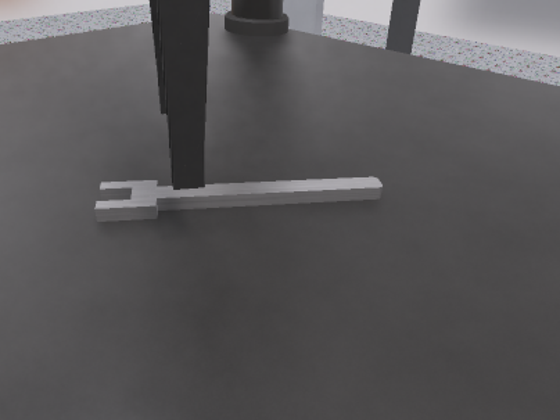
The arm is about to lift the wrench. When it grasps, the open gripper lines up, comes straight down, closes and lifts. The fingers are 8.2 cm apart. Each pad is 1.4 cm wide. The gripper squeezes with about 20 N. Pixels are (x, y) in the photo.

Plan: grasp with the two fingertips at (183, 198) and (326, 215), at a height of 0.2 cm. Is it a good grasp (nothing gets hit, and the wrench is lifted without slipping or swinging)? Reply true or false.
false
